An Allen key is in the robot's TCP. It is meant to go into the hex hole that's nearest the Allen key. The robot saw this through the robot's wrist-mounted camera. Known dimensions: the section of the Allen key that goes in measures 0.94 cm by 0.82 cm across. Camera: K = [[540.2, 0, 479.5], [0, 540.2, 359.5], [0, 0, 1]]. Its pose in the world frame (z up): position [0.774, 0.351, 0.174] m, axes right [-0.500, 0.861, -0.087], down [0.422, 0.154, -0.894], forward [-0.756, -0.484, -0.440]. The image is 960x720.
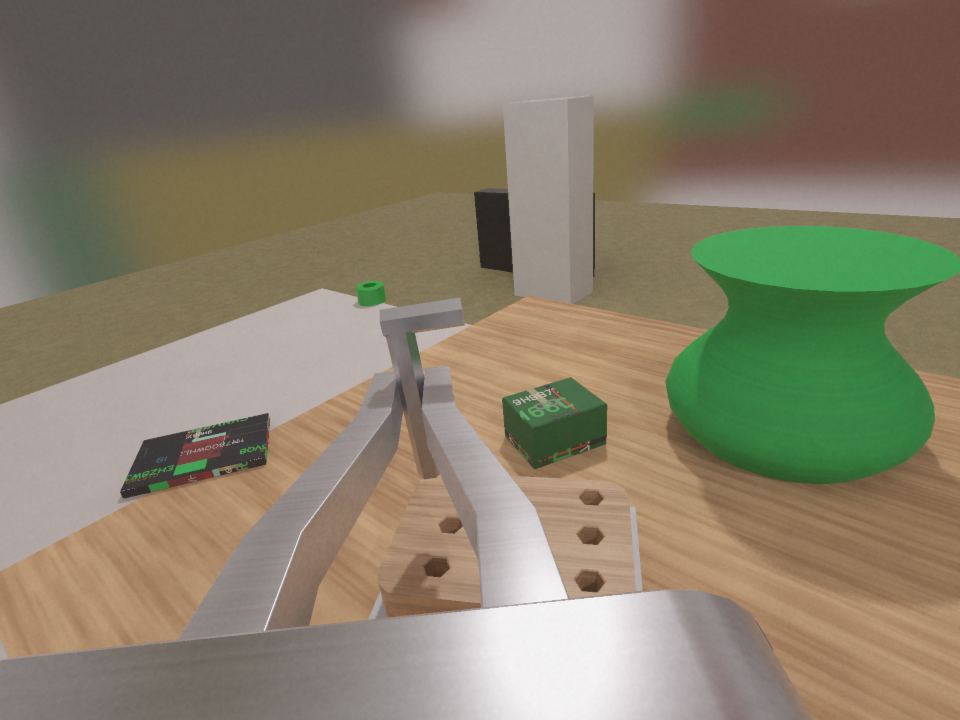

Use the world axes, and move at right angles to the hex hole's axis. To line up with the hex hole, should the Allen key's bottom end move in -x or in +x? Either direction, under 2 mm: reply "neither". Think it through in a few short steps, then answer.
Move right ≈ 4.3 mm, along [-0.64, 0.77, 0.00]
Move away from the camera ≈ 0.5 mm, along [-0.77, -0.64, 0.00]
x: 4.3 × -0.64 + 0.5 × -0.77 = -3.1 mm
Final answer: -x
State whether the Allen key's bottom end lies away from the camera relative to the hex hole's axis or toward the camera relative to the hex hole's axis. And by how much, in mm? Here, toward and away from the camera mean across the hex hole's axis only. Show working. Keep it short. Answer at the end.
Tip at [431, 472], hex hole at [450, 524]
Gap along the axis ≈ 26.2 mm
Pushed straight in, it lands at [439, 527]
Its miss has a component of 0.9 px toward the camera
Scale that way ≈ 1.83 px/mm
Offset = 0.9 / 1.83 = 0.5 mm
Final answer: Toward, 0.5 mm
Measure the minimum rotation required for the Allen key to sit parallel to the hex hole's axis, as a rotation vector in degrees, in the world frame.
[-3, -1, 0]
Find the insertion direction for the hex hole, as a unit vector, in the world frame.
[0.00, 0.00, -1.00]
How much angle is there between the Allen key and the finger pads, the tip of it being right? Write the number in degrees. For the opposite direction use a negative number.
+3
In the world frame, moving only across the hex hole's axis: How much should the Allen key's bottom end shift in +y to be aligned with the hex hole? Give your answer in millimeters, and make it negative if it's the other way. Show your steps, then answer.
Move right ≈ 4.3 mm, along [-0.64, 0.77, 0.00]
Move away from the camera ≈ 0.5 mm, along [-0.77, -0.64, 0.00]
y: 4.3 × 0.77 + 0.5 × -0.64 = 3.0 mm
Final answer: +3.0
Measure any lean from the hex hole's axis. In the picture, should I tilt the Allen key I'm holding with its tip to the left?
Yes
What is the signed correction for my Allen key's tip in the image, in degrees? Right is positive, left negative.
-3°
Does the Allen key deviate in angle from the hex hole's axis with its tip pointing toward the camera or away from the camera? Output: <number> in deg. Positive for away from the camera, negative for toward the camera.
-1
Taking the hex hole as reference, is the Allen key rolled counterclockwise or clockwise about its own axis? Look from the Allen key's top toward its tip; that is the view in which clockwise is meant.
Counterclockwise
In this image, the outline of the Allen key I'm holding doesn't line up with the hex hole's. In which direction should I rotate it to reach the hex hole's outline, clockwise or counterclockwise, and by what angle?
Clockwise, 14°.
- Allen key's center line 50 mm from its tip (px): [403, 348]
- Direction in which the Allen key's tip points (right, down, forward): [0.14, 0.89, 0.43]
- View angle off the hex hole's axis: 47 degrees
